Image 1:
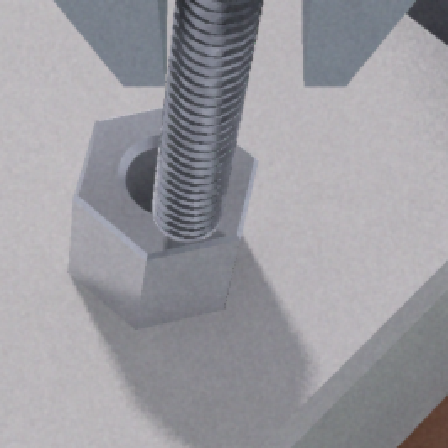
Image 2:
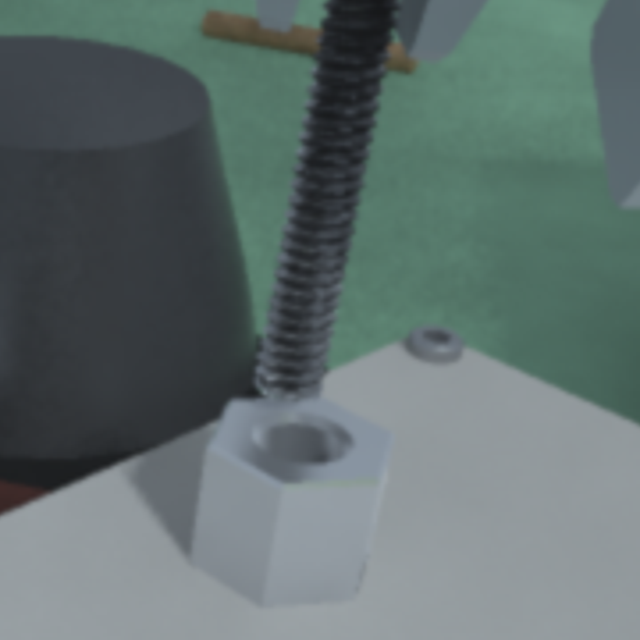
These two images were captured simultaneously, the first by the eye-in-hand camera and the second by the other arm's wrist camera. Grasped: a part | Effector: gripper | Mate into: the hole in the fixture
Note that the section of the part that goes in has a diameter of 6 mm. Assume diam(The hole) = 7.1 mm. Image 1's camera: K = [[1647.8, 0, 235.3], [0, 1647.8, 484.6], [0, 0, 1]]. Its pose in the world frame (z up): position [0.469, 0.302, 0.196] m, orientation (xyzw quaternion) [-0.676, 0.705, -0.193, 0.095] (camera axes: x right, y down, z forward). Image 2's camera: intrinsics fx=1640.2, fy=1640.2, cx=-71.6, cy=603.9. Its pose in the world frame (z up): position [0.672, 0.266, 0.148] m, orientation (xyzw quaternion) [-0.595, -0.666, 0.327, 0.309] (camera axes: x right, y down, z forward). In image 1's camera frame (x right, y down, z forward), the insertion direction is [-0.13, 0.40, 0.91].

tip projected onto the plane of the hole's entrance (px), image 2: x=283, y=408
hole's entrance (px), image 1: x=167, y=176
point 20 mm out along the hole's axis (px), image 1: x=191, y=24
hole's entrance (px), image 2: x=302, y=437
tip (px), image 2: x=287, y=389
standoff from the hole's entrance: 1.9 mm
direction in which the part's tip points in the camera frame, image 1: [-0.10, 0.32, 0.94]
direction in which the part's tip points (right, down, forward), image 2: [-0.06, 0.85, 0.53]
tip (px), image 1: x=186, y=213
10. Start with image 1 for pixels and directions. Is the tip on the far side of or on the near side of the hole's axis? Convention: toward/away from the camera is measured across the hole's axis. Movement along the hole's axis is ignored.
near side
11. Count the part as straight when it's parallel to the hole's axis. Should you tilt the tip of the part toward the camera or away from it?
toward
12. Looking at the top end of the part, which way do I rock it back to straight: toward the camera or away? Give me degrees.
Away from the camera, 5.2°
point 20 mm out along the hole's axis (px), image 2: x=343, y=215
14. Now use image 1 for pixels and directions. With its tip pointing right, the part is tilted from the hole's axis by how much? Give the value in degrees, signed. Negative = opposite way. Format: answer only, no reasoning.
+0.8
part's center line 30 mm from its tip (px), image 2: x=356, y=32
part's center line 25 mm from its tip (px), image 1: x=213, y=42
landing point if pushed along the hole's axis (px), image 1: x=184, y=225
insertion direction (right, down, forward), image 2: [-0.02, 0.80, 0.59]
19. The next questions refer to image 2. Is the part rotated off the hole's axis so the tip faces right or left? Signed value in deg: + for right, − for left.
-1.0
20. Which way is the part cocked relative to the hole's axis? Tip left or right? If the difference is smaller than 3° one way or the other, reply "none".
none
